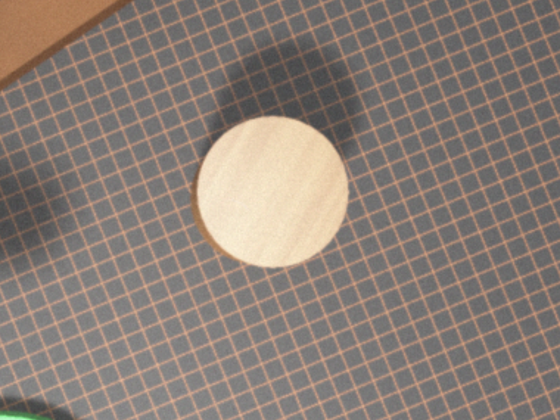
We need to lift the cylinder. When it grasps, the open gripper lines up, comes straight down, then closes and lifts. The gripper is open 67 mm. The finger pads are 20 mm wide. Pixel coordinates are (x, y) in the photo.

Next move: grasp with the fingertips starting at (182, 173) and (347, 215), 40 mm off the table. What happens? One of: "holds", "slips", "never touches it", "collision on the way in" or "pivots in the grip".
holds
